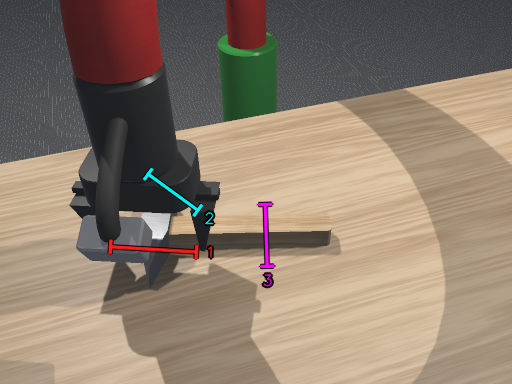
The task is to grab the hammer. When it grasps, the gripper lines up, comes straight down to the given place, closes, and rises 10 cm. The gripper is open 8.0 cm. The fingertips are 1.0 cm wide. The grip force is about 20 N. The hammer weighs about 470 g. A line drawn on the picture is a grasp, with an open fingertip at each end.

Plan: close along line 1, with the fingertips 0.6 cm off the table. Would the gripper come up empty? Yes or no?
No
